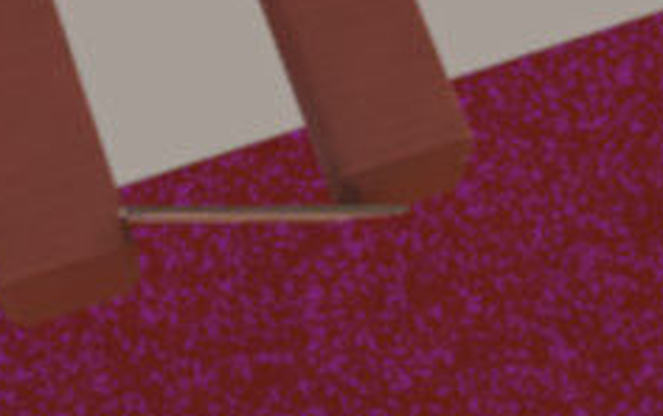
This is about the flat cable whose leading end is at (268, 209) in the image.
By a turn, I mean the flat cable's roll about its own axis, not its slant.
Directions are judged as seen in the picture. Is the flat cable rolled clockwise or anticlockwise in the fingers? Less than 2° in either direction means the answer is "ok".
Clockwise
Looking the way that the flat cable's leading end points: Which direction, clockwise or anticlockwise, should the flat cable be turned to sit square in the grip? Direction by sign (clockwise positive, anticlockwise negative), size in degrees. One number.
+17
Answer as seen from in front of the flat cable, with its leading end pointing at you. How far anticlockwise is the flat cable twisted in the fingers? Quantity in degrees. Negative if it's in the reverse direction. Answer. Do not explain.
-17
